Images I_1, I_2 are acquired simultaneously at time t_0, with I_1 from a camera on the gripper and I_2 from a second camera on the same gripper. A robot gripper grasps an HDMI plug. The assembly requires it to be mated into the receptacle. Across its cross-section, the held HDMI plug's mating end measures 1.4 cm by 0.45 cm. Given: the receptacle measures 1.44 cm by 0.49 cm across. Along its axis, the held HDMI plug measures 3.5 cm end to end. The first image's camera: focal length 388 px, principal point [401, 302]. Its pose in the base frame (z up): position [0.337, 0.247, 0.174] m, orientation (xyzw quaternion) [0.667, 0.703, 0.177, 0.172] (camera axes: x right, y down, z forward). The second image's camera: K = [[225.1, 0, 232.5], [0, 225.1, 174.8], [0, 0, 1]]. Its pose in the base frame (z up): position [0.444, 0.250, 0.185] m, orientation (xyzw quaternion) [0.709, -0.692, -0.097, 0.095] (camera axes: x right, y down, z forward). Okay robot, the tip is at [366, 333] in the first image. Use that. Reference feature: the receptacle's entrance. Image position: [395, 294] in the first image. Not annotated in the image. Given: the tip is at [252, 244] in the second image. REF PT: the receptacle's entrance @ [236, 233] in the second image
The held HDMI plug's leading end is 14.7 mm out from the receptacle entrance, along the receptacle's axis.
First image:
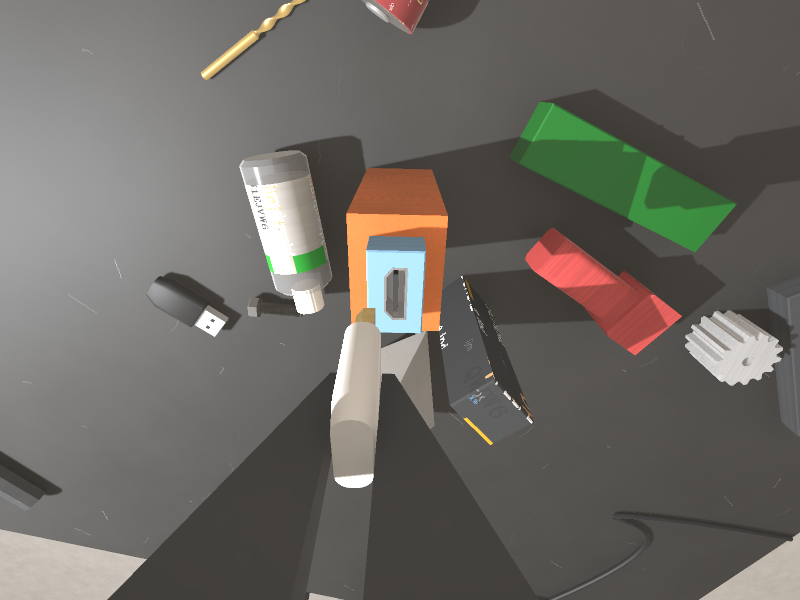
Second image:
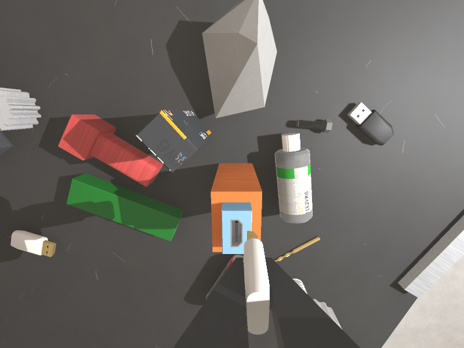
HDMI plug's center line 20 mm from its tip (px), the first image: [359, 389]
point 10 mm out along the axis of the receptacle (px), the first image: [394, 313]
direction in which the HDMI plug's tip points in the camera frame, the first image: [-0.02, -0.48, 0.88]
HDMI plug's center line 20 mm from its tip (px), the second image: [254, 276]
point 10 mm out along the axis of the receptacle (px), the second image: [236, 244]
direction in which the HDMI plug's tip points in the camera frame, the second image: [0.03, -0.27, 0.96]
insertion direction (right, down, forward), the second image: [0.01, -0.27, 0.96]
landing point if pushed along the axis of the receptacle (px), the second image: [249, 228]
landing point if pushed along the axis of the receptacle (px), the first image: [370, 303]
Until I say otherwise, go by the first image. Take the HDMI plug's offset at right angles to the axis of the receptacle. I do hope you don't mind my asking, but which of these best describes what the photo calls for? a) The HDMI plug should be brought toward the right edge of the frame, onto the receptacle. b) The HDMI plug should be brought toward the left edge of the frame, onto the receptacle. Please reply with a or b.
a
